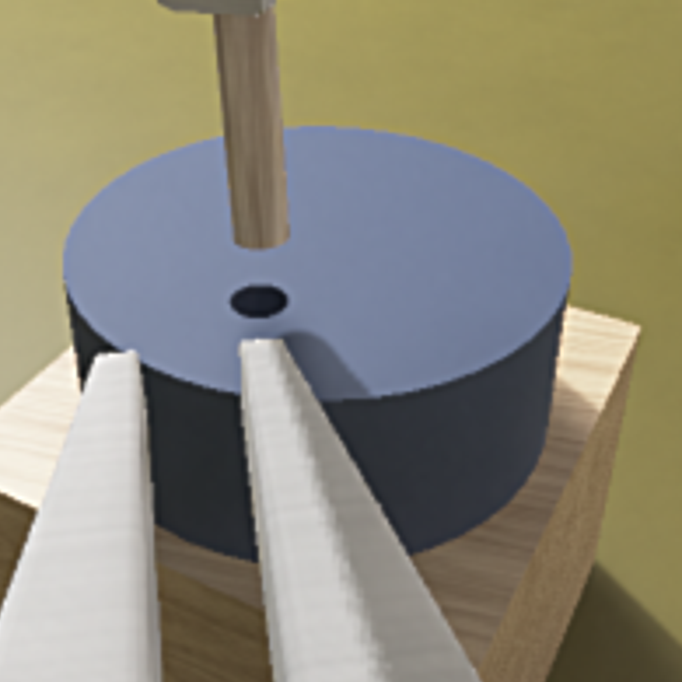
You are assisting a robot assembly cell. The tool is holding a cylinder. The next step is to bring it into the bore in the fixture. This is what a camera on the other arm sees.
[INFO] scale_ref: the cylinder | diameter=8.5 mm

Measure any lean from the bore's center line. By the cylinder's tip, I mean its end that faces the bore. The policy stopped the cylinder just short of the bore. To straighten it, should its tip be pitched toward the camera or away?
Its tip should be pitched away from the camera.
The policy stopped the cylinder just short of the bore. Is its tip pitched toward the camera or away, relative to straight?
Its tip is pitched toward the camera.
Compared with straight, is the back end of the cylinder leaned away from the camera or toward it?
Away from the camera
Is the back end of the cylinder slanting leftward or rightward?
It slants leftward.
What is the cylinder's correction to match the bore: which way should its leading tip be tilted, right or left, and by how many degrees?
Left, 3 degrees
